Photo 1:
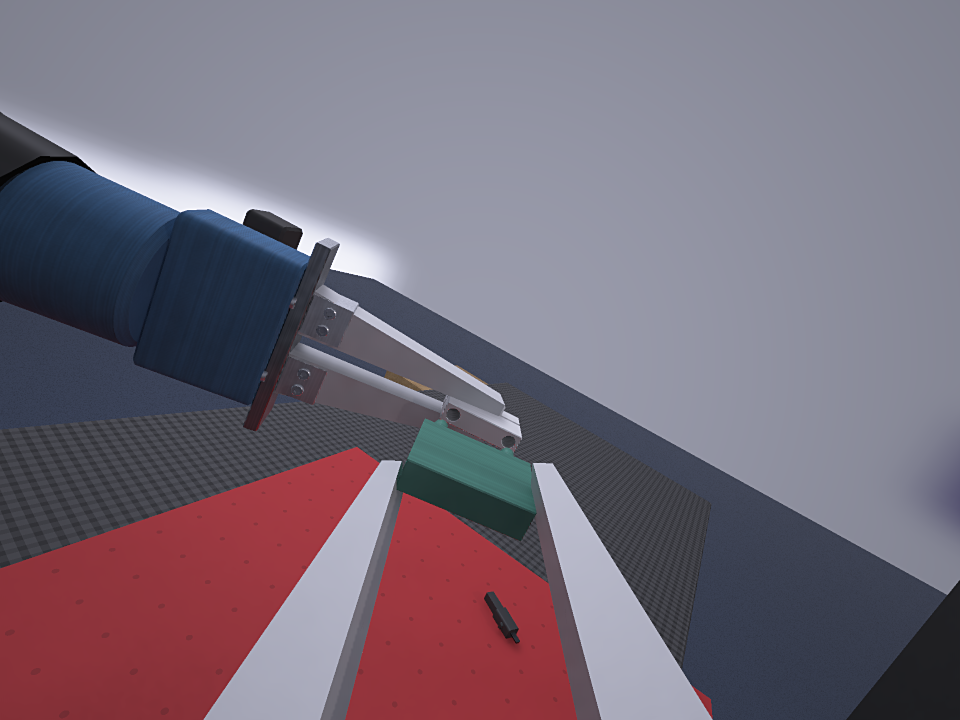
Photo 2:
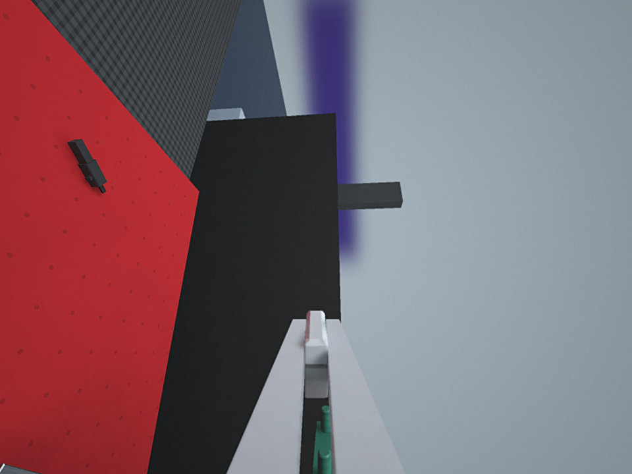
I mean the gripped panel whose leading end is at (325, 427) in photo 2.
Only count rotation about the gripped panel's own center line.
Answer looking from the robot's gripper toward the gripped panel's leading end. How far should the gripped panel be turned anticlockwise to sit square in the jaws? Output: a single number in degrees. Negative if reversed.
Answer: +22
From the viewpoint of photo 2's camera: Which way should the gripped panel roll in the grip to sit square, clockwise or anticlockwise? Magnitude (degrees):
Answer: clockwise, 22°
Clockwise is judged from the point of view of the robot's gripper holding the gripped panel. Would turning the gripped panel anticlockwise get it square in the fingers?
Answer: yes
